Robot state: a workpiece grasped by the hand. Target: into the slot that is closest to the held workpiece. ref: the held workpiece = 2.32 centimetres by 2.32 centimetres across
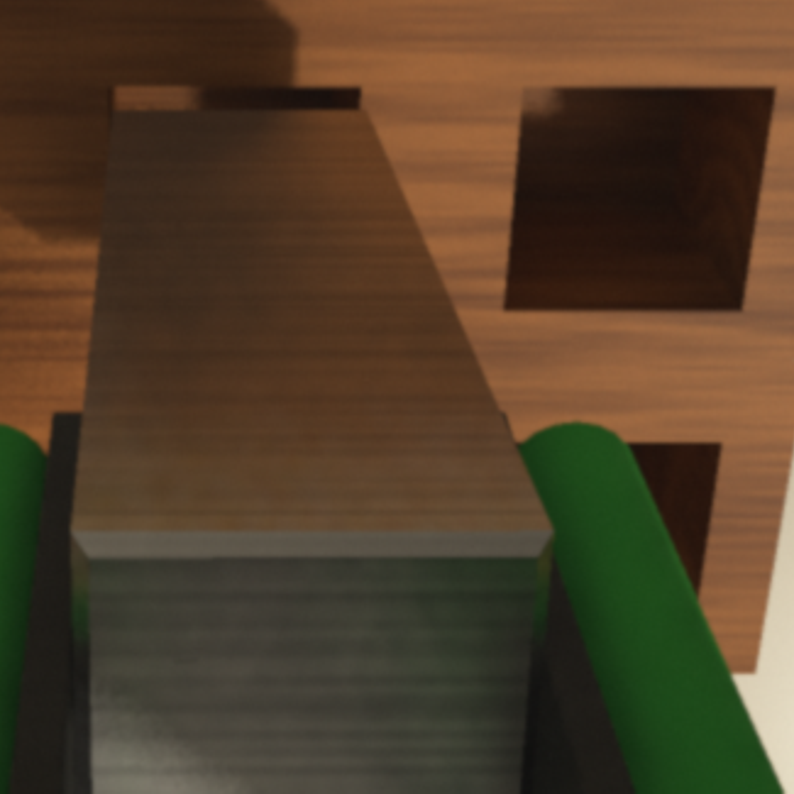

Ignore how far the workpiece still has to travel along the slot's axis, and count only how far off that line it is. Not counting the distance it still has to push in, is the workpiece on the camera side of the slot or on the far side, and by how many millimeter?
On the camera side, 1.5 mm.
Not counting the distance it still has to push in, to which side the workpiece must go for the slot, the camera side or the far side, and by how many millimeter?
To the far side, 1.5 mm.
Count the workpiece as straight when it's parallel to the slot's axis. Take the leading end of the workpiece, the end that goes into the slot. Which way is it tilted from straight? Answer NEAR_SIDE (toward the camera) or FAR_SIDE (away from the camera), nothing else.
FAR_SIDE
